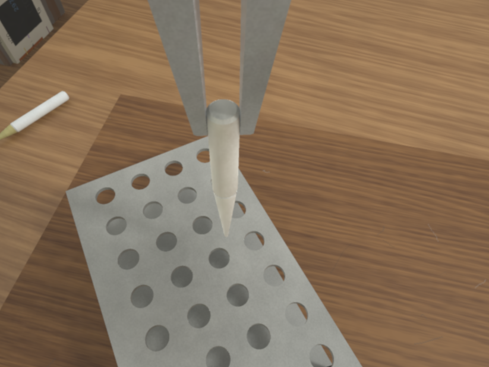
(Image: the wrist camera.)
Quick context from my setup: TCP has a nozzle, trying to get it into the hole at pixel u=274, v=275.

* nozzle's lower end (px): (226, 235)
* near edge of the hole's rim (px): (272, 286)
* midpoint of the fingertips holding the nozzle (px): (223, 130)
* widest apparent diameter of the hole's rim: 22 px
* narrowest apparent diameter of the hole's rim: 21 px
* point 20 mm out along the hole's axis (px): (278, 263)
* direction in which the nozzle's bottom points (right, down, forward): [-0.02, 0.55, 0.84]
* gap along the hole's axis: 28.1 mm
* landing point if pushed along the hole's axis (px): (226, 254)
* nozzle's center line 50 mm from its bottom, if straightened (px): (225, 184)
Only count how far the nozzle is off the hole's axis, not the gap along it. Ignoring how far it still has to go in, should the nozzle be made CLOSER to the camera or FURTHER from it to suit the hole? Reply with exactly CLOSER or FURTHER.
CLOSER
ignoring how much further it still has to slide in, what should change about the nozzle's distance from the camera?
make it closer
